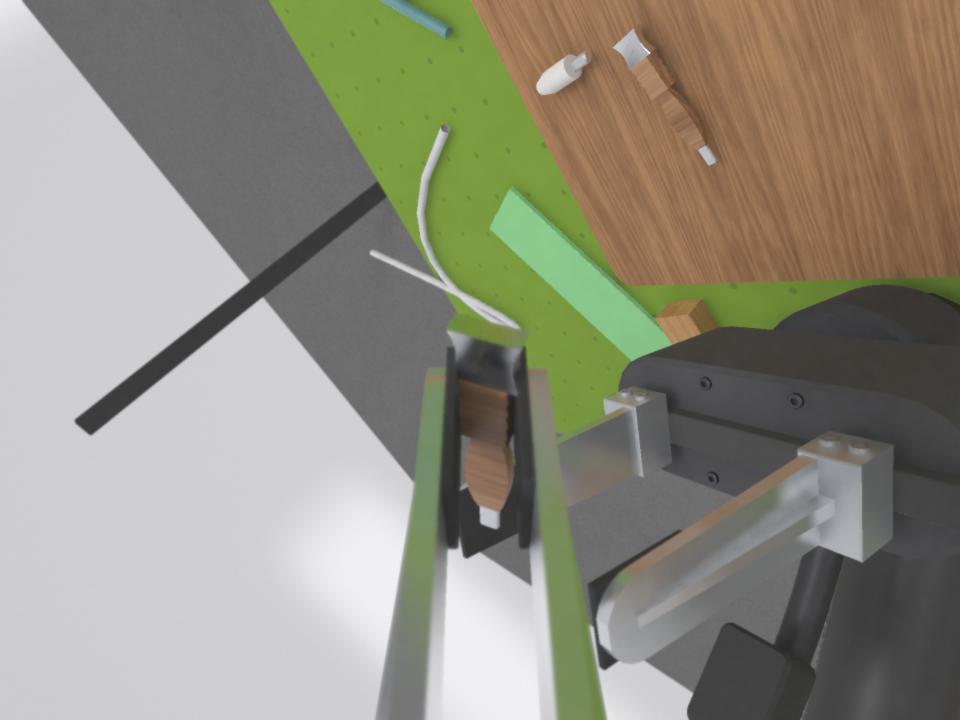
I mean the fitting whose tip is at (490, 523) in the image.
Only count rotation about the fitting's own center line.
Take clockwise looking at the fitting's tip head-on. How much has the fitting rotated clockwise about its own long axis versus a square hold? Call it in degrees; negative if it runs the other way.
-22
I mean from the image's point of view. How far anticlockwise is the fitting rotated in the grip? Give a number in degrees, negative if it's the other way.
-22
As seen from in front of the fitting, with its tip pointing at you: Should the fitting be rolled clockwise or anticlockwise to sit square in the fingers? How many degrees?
22 degrees clockwise
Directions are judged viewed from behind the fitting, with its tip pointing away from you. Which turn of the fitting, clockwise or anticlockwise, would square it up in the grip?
Anticlockwise
